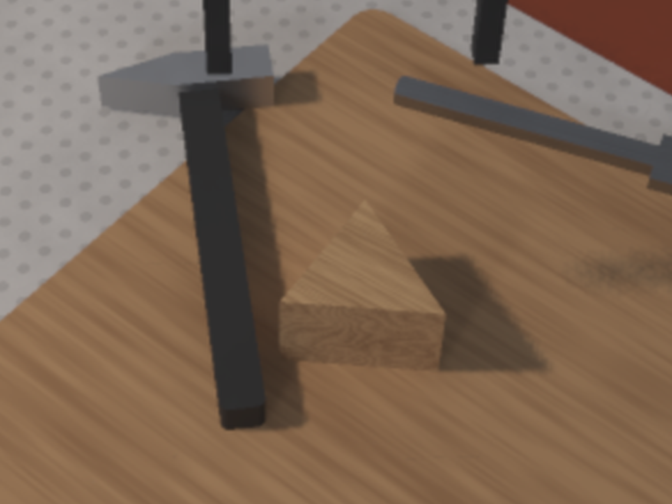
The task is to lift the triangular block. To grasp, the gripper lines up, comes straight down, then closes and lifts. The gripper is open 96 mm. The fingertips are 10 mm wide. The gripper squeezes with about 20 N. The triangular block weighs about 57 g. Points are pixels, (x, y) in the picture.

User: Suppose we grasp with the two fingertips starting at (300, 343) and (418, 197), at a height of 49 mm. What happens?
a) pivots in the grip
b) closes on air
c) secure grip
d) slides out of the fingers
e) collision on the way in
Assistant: b
